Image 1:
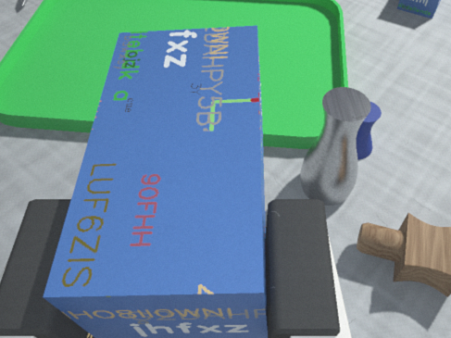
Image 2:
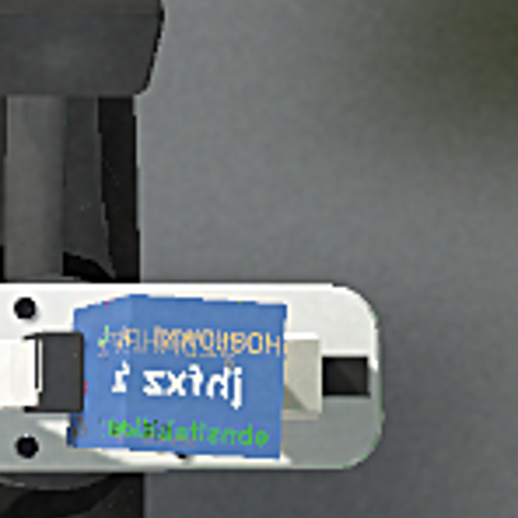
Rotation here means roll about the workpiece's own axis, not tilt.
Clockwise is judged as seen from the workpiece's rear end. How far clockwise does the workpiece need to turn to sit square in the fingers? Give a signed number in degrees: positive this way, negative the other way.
4
